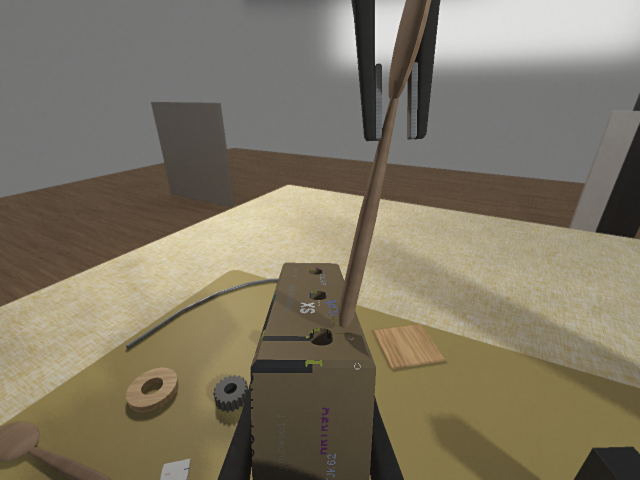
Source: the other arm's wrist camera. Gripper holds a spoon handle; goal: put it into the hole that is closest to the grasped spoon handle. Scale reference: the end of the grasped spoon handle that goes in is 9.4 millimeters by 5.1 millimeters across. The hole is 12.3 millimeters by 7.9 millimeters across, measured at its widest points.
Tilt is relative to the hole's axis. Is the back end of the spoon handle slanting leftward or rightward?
It slants rightward.
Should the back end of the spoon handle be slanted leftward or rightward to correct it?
It should be slanted leftward.
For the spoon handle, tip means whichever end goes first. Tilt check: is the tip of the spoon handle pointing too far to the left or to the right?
left
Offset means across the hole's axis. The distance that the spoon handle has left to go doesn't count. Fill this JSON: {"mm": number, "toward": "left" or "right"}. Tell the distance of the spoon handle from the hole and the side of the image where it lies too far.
{"mm": 7.5, "toward": "right"}
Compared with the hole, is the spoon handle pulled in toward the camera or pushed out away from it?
Pushed out
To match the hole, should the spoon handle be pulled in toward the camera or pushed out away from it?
Pulled in
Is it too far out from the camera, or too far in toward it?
Too far out from the camera, 3.9 mm.
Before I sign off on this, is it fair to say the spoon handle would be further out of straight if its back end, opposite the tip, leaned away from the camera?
Yes
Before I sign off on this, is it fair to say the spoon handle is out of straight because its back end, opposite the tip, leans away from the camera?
Yes
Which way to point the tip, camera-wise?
Away from the camera.
